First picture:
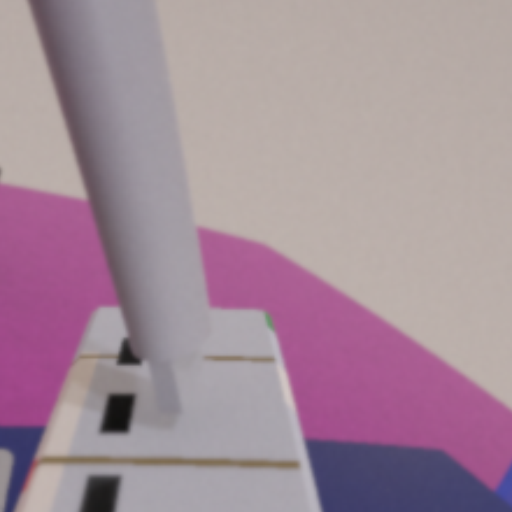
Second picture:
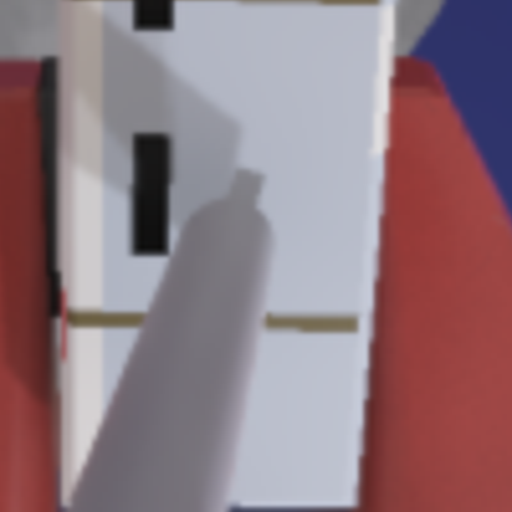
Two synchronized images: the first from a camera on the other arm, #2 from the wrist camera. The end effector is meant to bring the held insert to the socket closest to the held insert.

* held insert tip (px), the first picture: [183, 388]
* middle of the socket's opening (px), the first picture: [118, 412]
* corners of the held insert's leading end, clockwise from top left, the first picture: [184, 366], [204, 365], [183, 412], [161, 413]
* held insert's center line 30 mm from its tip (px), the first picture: [113, 83]
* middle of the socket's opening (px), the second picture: [150, 195]
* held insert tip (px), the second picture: [236, 219]
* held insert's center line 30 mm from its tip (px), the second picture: [168, 445]
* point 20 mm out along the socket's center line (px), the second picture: [156, 302]
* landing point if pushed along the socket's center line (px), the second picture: [233, 205]
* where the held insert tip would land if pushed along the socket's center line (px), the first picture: [183, 416]
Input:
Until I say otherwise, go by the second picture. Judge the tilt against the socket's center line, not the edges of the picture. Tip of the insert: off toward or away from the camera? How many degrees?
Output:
Toward, 6°
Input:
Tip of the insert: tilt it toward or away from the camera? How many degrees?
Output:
Away, 6°
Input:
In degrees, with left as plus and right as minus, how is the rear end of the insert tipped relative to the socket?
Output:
+12°
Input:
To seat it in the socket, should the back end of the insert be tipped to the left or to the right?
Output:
right
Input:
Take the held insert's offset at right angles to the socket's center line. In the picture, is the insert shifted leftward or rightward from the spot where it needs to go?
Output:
It's shifted rightward.
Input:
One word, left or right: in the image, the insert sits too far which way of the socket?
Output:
right
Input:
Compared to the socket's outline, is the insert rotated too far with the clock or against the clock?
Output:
with
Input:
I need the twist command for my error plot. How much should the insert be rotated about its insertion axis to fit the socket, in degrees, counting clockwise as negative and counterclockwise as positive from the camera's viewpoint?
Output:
13°
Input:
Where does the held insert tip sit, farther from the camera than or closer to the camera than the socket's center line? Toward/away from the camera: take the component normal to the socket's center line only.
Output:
farther
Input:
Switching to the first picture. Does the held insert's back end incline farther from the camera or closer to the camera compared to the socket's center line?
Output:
closer
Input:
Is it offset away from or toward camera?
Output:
Toward
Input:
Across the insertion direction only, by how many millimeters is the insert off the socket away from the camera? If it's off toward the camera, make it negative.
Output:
-1.0 mm
